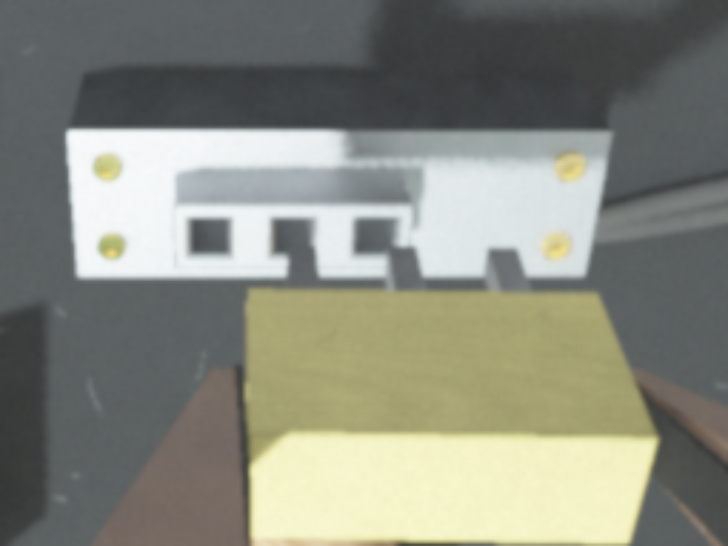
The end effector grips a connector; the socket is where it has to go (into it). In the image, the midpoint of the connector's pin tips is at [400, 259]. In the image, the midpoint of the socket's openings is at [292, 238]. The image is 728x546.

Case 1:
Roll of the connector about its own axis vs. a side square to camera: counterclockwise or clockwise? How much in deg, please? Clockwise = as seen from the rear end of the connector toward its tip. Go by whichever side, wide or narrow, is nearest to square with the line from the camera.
Clockwise, 14 degrees

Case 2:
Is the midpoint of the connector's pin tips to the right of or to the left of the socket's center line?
Right

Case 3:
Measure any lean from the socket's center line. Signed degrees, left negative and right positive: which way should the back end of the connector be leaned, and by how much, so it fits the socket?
+2°

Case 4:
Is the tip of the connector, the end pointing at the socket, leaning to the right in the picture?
Yes

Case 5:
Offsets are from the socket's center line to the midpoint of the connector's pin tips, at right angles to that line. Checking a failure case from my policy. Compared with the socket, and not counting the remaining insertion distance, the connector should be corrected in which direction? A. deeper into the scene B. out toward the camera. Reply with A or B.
A

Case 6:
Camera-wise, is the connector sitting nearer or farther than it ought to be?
nearer

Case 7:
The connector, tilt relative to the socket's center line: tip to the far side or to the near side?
Near side

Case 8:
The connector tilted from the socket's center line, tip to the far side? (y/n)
No

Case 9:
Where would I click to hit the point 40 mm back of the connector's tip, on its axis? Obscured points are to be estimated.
[441, 476]

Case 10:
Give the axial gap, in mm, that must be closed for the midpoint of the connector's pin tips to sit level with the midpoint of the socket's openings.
27.1 mm

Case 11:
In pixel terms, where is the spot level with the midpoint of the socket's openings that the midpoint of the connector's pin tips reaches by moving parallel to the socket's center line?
[376, 167]

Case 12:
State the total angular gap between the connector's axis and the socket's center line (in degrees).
3 degrees
